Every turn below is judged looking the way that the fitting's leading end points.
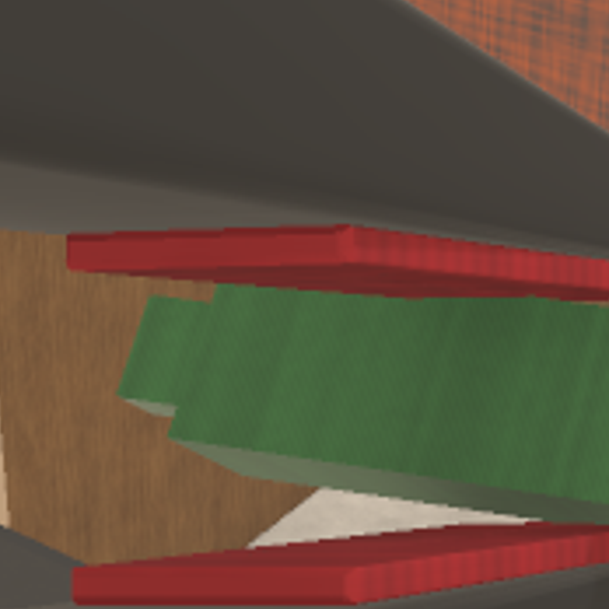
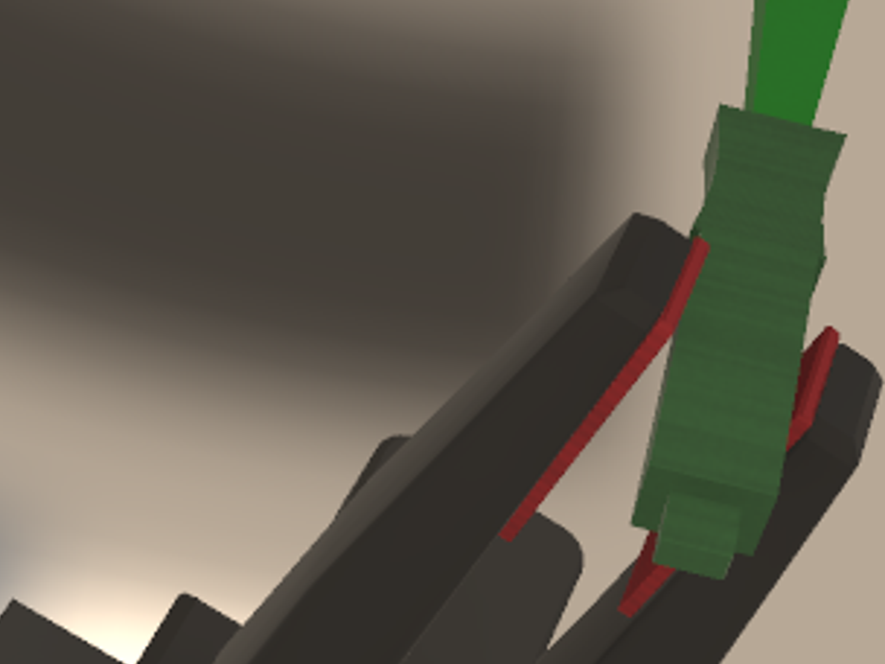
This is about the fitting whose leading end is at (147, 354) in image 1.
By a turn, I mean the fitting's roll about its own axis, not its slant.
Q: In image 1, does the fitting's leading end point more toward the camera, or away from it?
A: Away
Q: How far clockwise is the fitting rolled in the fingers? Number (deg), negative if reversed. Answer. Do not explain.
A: 17
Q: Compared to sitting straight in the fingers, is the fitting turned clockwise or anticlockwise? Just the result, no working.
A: Clockwise
